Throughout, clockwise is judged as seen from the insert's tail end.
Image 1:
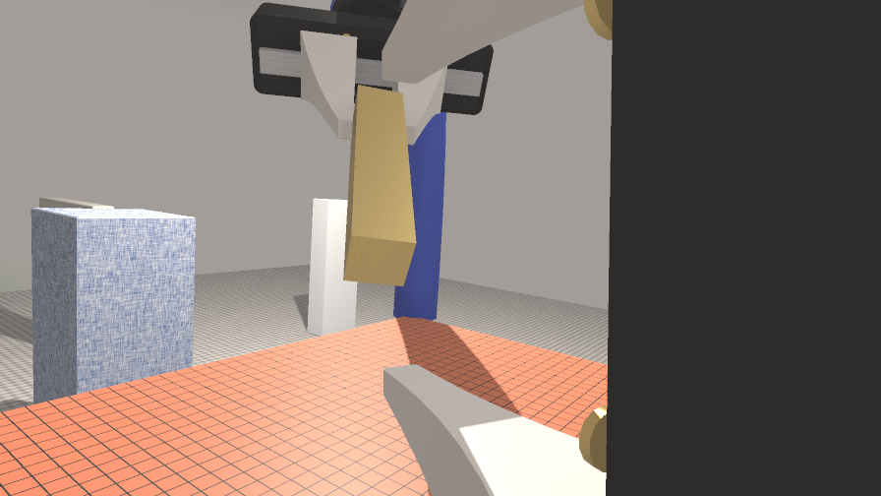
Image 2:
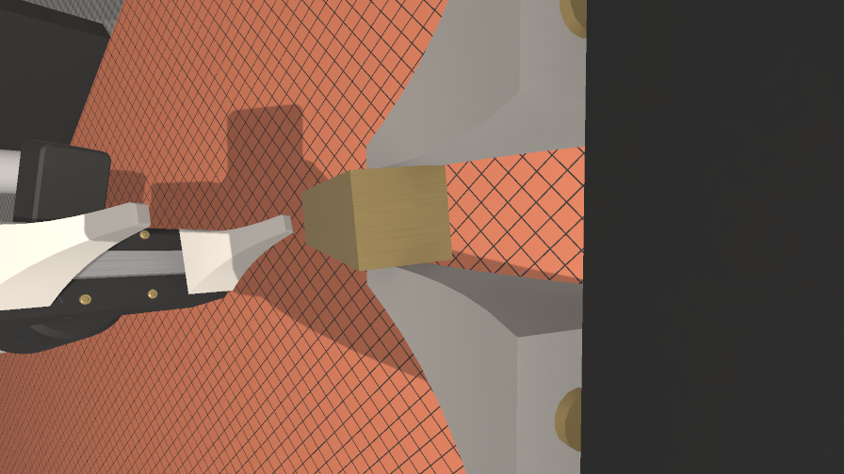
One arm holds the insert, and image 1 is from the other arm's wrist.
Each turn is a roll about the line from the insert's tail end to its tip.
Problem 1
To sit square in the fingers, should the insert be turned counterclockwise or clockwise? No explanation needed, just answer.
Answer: Clockwise
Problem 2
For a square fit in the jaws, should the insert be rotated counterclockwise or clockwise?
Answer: Clockwise
